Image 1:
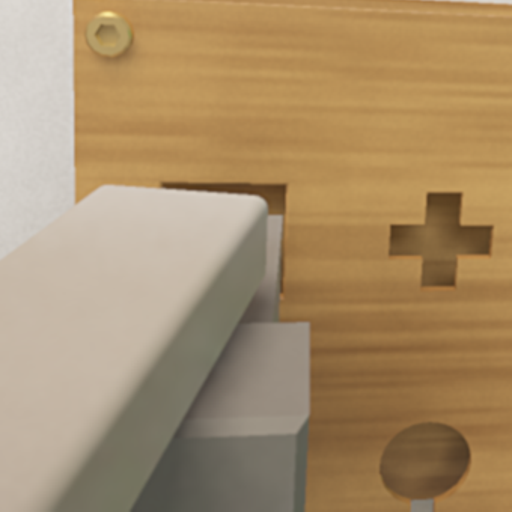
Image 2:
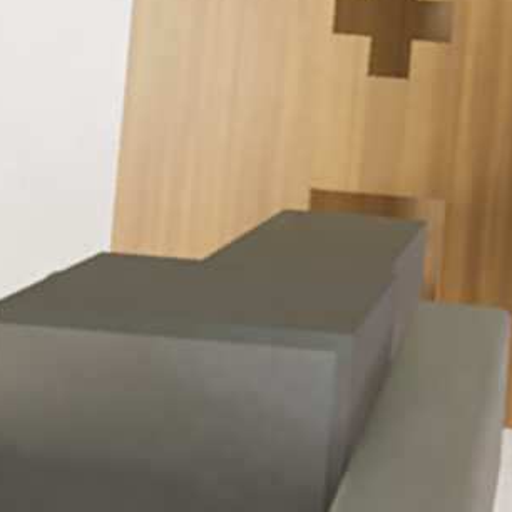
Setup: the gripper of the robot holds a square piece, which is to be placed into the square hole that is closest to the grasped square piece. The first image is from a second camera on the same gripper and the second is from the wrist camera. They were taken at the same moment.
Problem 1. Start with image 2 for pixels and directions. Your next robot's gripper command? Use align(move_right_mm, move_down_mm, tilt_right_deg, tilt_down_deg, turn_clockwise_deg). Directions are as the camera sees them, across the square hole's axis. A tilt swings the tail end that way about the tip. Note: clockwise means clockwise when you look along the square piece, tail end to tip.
align(0.0, -0.1, 0, 0, 0)

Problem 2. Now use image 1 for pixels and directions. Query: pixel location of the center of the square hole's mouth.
(223, 242)

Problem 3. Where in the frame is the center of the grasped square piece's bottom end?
(213, 277)

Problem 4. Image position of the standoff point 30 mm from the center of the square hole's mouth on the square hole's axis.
(199, 333)

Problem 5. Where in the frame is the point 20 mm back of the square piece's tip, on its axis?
(195, 346)

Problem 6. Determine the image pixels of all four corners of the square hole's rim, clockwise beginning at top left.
(161, 183), (286, 185), (282, 297), (160, 298)

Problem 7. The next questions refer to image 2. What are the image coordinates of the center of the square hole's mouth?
(372, 261)

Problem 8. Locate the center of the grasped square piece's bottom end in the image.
(349, 286)

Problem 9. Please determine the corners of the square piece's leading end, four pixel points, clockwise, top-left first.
(284, 208), (427, 220), (415, 365), (271, 353)

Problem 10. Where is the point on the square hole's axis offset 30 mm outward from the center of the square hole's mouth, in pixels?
(313, 327)

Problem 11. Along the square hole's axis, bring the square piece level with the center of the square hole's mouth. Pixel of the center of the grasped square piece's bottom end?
(372, 261)

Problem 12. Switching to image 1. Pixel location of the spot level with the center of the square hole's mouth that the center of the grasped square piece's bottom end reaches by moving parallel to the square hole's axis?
(223, 242)
